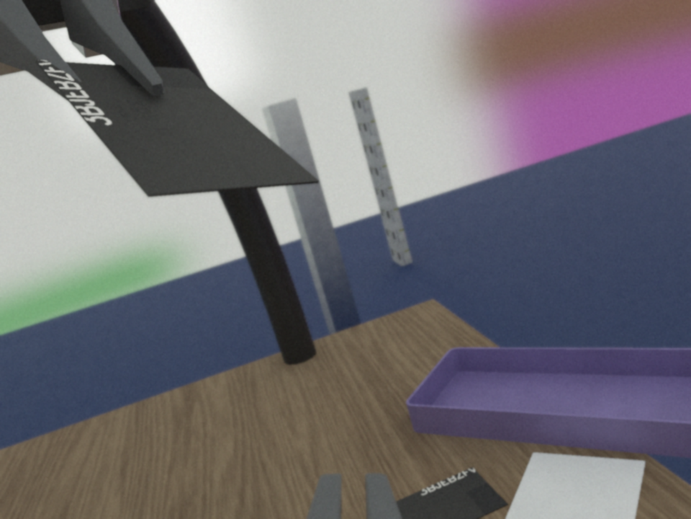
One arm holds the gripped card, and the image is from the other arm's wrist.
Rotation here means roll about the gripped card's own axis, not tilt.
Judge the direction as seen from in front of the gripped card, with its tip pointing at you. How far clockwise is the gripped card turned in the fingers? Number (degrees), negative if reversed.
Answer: 16

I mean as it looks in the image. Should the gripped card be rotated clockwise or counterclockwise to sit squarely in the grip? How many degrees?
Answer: 16° counterclockwise

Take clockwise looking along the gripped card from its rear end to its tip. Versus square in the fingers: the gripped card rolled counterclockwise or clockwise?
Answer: counterclockwise
